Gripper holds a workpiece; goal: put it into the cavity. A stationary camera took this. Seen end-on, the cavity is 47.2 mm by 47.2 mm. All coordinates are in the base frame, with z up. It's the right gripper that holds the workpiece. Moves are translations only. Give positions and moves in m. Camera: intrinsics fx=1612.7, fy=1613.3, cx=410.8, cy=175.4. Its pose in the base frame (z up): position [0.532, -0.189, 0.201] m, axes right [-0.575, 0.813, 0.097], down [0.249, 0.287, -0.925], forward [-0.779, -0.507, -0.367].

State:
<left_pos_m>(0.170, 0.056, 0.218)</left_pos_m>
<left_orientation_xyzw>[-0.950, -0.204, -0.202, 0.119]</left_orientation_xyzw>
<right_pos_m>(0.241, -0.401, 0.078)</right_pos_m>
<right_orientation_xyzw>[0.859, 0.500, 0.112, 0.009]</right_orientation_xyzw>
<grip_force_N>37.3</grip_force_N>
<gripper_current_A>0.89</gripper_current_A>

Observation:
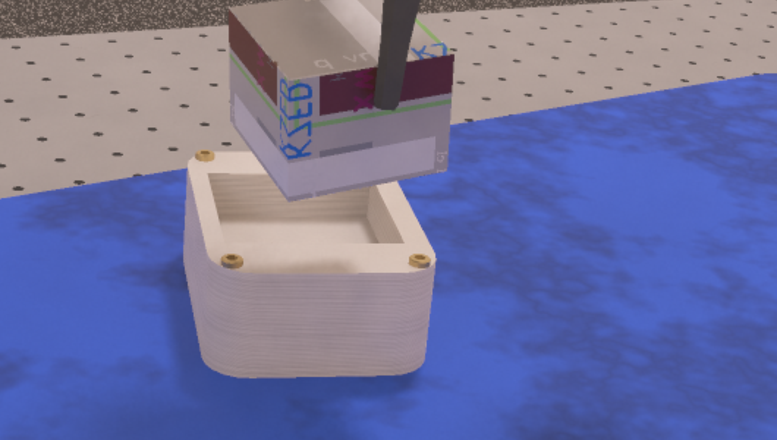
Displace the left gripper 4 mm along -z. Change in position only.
(0.000, 0.000, -0.004)
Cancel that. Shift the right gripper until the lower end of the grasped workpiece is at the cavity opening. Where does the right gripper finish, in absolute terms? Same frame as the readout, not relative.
(0.212, -0.432, 0.044)
